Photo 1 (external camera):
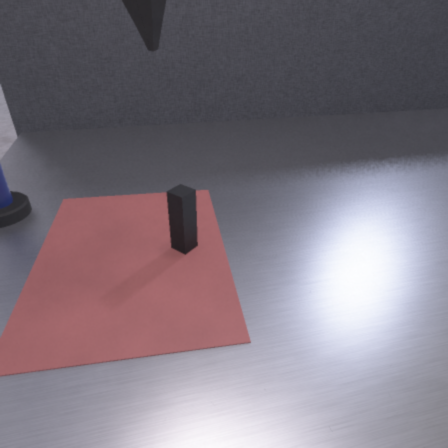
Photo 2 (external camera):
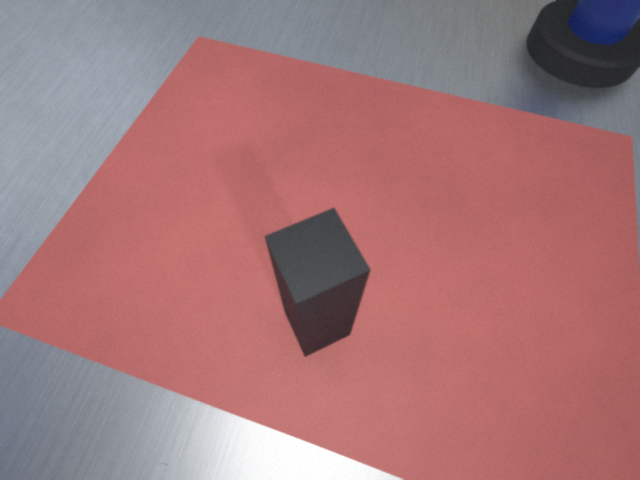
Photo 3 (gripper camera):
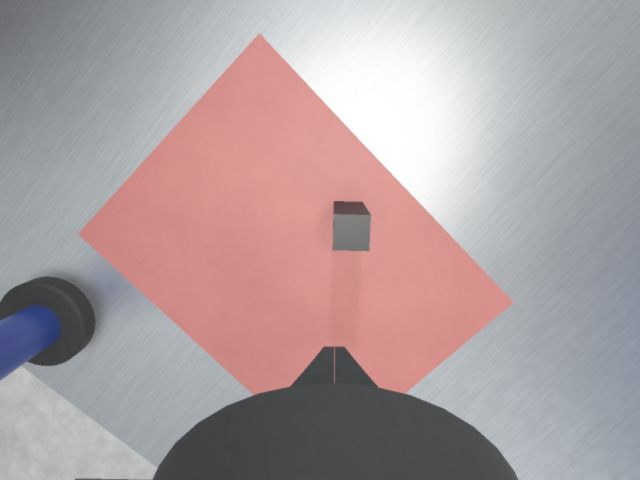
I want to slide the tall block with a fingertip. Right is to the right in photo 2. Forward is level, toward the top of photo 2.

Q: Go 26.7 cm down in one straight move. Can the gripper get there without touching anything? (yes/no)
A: no
